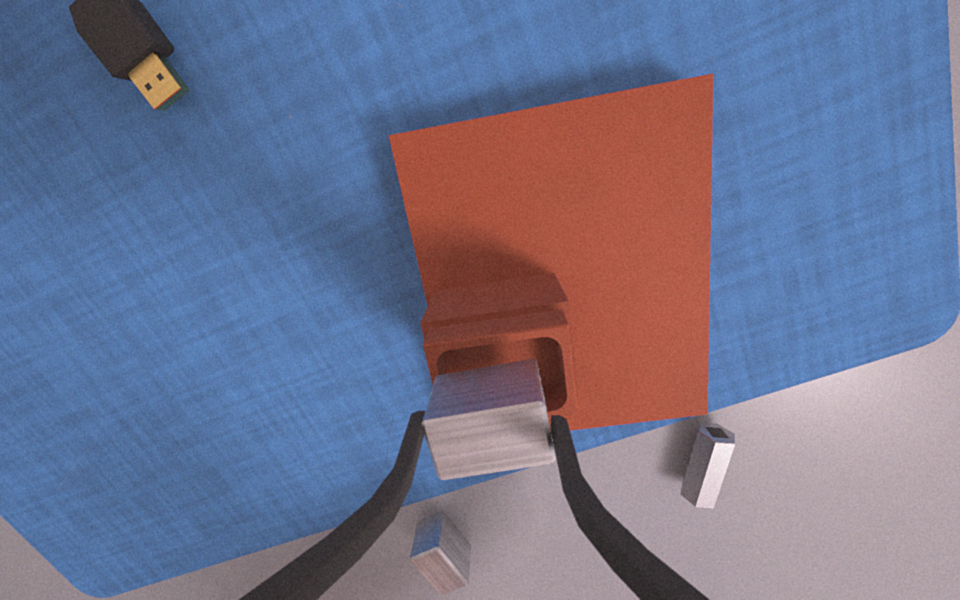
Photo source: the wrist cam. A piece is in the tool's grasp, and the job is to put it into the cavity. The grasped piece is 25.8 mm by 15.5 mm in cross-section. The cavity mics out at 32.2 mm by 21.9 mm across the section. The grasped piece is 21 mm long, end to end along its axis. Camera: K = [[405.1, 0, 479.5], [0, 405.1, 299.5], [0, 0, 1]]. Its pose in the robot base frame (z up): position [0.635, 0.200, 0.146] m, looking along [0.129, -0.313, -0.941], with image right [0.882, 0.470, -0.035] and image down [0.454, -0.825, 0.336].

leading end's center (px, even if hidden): (491, 392)
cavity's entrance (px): (502, 381)
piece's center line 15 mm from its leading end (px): (489, 428)
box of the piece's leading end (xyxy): [439, 360, 542, 422]
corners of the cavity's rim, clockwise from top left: (433, 352), (560, 334), (568, 409), (449, 423)
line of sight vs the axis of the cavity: 31°
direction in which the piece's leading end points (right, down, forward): [0.05, -0.32, 0.95]
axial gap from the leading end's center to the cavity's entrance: 3 mm
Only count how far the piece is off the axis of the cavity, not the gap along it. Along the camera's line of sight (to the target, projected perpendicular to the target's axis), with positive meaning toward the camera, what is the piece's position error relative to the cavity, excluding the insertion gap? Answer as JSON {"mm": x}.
{"mm": -1}
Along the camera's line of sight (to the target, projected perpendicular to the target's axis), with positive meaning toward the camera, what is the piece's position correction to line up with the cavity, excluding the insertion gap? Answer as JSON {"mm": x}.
{"mm": 1}
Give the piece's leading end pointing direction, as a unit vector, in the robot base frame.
[0.02, -0.01, -1.00]
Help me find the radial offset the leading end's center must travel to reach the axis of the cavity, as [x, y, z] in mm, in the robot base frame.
[1.8, 2.7, 0.0]
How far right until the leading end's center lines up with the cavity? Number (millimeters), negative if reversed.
3
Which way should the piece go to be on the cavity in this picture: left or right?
right
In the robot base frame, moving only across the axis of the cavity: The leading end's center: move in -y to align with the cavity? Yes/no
no
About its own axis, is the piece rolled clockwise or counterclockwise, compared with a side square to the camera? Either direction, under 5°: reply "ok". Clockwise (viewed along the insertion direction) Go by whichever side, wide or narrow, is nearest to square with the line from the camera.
counterclockwise
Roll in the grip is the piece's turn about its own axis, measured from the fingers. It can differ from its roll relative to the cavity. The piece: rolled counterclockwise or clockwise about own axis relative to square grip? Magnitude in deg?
counterclockwise, 14°
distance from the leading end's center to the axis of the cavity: 3 mm
